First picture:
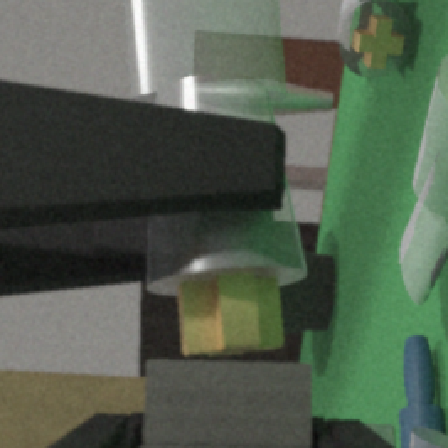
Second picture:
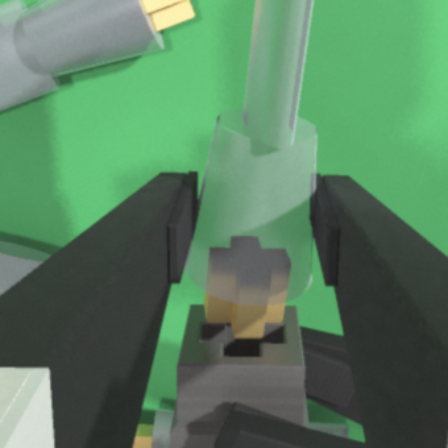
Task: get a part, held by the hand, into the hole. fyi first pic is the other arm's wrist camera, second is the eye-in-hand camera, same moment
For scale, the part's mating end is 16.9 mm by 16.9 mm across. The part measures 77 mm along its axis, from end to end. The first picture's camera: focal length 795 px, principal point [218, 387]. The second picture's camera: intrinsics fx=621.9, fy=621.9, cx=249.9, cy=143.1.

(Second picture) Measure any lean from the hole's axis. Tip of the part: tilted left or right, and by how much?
Left by 6°

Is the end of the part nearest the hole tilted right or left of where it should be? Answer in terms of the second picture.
left

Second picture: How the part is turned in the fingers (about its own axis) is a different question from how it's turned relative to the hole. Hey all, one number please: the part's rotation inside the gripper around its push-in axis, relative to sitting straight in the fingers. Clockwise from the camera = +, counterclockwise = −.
-10°

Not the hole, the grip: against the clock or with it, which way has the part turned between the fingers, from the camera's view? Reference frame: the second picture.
against

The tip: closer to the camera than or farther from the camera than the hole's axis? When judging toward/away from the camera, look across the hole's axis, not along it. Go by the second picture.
Farther

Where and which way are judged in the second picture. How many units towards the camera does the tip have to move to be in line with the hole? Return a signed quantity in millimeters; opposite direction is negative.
1

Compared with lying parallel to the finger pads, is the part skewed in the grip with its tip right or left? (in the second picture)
Left

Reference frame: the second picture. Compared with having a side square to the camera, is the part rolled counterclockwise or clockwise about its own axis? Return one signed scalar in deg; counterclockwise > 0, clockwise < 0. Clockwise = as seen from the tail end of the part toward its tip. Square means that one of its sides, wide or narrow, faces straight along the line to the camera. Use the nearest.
13

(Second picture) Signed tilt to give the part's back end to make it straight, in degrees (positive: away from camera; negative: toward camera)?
+7°

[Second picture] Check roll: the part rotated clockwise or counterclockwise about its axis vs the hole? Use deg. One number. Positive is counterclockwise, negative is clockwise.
10

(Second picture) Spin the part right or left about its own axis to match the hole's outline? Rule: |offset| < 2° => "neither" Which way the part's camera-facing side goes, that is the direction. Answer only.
Left

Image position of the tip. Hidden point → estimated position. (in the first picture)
[232, 351]

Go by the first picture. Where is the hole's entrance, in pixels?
[228, 373]

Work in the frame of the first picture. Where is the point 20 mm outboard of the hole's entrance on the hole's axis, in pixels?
[231, 261]

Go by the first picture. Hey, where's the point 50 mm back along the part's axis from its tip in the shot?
[208, 68]

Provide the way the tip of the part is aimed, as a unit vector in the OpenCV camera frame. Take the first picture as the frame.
[0.09, 1.00, -0.03]

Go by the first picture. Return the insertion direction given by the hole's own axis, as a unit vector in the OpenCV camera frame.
[-0.03, 0.99, -0.13]

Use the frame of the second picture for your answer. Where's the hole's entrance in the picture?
[242, 332]

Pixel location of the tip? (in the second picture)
[242, 314]

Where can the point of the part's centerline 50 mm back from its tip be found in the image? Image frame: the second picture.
[270, 98]

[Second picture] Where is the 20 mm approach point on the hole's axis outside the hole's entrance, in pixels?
[243, 248]

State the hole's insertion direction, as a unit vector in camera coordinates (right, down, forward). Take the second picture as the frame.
[-0.01, 0.97, 0.23]

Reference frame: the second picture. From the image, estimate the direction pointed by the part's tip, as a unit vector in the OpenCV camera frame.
[-0.11, 0.94, 0.33]

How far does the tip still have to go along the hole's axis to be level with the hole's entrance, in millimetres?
4 mm

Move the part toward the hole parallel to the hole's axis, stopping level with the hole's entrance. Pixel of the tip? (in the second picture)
[242, 330]

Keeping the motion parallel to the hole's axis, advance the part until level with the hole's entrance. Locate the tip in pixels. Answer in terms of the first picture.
[232, 373]
